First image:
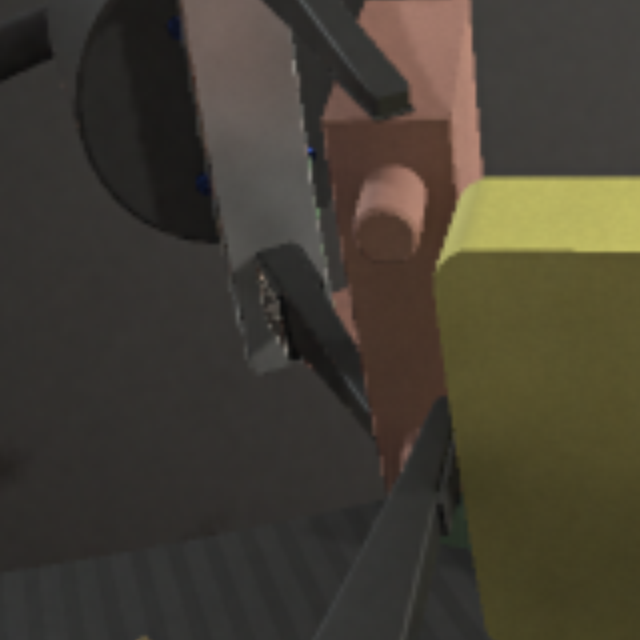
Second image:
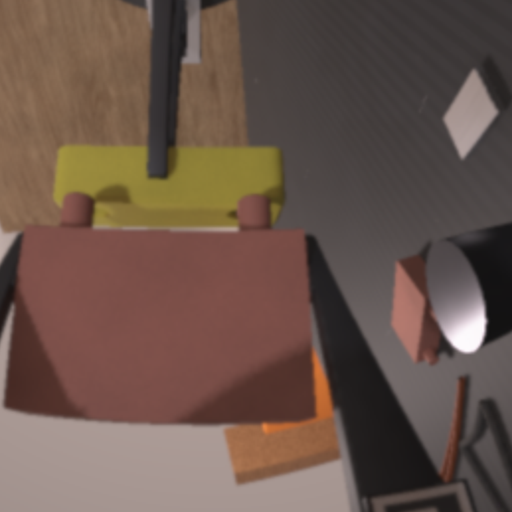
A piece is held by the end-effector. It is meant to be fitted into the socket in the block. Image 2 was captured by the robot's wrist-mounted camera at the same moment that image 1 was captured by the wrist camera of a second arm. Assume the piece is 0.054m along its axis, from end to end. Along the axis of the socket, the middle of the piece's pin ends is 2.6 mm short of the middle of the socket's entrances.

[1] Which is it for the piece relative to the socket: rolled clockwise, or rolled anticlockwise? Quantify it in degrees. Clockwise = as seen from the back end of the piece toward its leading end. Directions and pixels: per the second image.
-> 0.0°
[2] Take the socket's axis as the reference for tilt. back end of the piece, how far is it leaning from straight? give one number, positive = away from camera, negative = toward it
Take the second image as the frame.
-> -6.9°
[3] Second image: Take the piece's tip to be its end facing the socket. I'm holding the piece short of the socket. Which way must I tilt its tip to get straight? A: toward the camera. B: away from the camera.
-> A
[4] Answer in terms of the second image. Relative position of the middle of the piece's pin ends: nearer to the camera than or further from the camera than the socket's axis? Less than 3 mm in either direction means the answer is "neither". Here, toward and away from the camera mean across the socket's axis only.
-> nearer
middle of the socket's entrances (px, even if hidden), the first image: [571, 393]
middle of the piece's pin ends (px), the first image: [406, 379]
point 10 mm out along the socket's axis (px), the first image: [577, 344]
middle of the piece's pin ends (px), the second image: [165, 200]
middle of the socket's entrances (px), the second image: [168, 214]
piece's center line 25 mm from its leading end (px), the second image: [162, 297]
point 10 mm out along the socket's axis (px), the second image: [167, 248]
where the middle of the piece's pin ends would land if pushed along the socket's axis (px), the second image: [166, 189]
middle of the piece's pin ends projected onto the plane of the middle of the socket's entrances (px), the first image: [402, 392]
